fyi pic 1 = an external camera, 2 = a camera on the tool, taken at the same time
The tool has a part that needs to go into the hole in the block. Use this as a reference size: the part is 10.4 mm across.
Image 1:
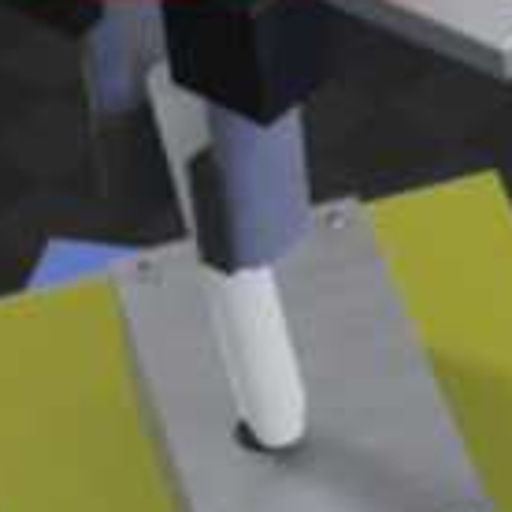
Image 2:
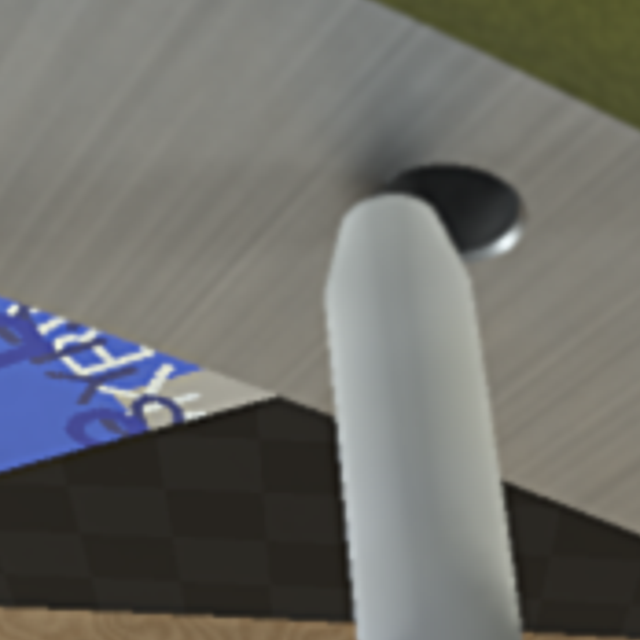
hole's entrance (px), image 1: [267, 427]
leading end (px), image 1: [280, 432]
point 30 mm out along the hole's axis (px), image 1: [245, 289]
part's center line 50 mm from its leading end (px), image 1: [210, 182]
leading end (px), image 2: [389, 226]
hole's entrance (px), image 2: [447, 215]
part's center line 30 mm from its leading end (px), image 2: [433, 584]
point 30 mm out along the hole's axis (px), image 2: [438, 568]
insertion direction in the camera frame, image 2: [0.08, -0.92, 0.37]
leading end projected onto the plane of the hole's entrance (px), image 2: [390, 203]
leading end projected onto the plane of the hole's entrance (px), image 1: [281, 442]
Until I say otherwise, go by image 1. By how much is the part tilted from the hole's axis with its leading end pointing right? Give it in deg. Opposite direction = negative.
5
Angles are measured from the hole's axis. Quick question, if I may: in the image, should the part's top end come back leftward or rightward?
It should come back 5° rightward.
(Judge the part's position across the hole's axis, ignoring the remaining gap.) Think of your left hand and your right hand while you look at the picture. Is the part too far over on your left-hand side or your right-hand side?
It's too far over on the right-hand side.
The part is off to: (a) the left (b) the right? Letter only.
b
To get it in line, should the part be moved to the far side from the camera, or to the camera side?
To the far side from the camera, 4.0 mm.
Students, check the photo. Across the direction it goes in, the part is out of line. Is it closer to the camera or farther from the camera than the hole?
Closer
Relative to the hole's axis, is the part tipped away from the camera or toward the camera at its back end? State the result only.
away
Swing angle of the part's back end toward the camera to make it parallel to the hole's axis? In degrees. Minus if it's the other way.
5
